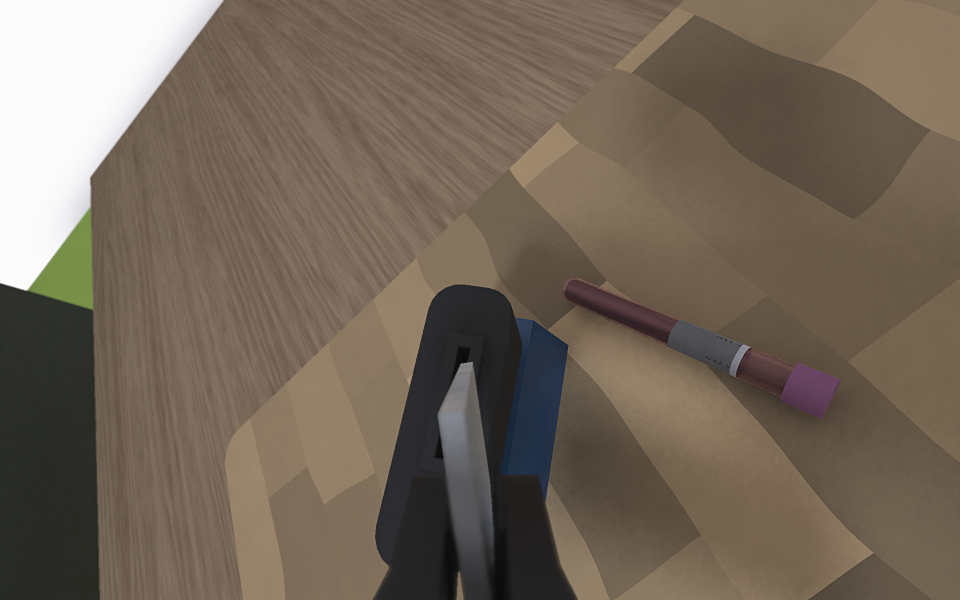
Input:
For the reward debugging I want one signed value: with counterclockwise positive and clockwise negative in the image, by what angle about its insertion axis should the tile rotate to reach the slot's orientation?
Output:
-19°
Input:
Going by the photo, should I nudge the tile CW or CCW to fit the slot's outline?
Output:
Nudge it 19° CW.
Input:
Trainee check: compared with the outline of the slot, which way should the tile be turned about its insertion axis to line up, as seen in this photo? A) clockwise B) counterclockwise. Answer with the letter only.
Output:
A
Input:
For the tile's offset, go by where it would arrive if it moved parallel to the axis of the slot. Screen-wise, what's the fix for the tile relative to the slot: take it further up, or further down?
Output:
Take it further up on the screen.
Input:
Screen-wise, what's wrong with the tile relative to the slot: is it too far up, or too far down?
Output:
It's too far down on the screen.
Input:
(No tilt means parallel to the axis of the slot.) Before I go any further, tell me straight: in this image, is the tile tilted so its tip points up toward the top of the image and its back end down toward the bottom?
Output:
Yes
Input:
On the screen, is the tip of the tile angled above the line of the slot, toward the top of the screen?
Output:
Yes
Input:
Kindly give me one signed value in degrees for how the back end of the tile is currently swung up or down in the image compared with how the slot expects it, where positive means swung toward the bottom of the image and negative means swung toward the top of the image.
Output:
+16°
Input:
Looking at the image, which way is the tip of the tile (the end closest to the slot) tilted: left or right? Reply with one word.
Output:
left
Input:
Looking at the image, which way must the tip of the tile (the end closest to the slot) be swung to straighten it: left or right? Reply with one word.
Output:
right
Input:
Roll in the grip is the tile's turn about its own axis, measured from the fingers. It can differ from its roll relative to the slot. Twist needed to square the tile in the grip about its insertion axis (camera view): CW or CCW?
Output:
CW
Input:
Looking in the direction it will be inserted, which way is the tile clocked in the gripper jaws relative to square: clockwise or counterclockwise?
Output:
Counterclockwise
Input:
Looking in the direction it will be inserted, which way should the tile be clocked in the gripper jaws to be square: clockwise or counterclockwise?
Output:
Clockwise
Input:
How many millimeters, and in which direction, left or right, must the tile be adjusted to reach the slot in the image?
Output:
6.9 mm, left
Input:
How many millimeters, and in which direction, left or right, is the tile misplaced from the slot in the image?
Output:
6.9 mm, right
